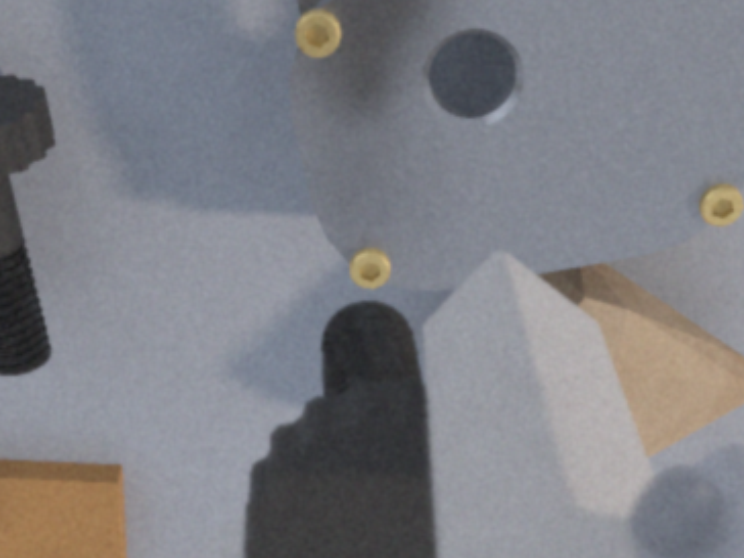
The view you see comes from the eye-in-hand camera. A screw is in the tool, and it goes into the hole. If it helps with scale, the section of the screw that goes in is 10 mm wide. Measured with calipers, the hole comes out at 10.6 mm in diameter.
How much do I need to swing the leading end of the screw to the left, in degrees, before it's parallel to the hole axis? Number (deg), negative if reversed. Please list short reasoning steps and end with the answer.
Leading end at (367,341)
30 mm back along its center line: (385,490)
If it were straight, that would be at (367,517)
The difference has a component of 21.0 px to the right
At about 11.56 px/mm, that's 21.0 / 11.56 = 1.8 mm
Its back end leans asin(1.8 / 30) = 3° that way, so its leading end points to the left
Final answer: -3
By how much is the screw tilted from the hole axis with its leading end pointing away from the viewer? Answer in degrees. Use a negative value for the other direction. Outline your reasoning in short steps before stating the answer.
If it were straight, the screw would be seen about 31° from end-on
It's seen about 26° from end-on
Its back end leans 31 - 26 = 5° toward the viewer, so its leading end points away from the viewer
Final answer: 5
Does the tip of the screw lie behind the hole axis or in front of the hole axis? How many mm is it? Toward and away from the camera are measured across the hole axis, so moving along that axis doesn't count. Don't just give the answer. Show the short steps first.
Leading end at (367,341), hole at (472,79)
Gap along the axis ≈ 37.1 mm
Pushed straight in, it lands at (366,192)
Its miss has a component of 102.2 px away from the viewer
Scale that way ≈ 7.61 px/mm
Offset = 102.2 / 7.61 = 13.4 mm
Final answer: behind, 13.4 mm
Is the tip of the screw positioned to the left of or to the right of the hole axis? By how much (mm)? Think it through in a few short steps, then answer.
Leading end at (367,341), hole at (472,79)
Gap along the axis ≈ 37.1 mm
Pushed straight in, it lands at (366,192)
Its miss has a component of 114.8 px to the left
Scale that way ≈ 8.11 px/mm
Offset = 114.8 / 8.11 = 14.2 mm
Final answer: left, 14.2 mm
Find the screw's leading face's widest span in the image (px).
91 px
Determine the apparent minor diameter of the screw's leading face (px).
82 px
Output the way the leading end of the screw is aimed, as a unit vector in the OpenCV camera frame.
[-0.03, -0.48, 0.88]
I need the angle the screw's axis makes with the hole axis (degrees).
6°
